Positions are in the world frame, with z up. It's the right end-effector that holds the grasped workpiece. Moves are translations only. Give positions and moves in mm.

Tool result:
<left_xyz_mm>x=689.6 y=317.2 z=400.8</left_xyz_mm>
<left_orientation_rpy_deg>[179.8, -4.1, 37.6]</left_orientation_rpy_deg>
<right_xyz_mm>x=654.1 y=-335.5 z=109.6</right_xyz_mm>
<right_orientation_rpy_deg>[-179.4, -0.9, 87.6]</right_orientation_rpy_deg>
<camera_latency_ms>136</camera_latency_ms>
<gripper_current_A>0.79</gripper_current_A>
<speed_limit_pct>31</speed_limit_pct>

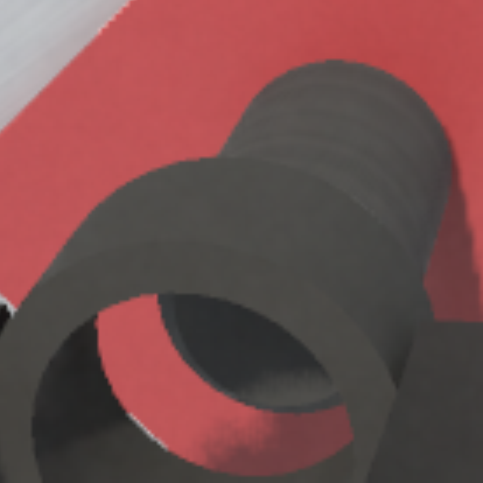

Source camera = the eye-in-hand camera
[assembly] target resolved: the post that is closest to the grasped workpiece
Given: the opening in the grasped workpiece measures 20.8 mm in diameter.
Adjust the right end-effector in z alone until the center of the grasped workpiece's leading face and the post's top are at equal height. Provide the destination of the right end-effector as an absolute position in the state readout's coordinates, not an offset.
x=654.1 y=-335.5 z=100.2
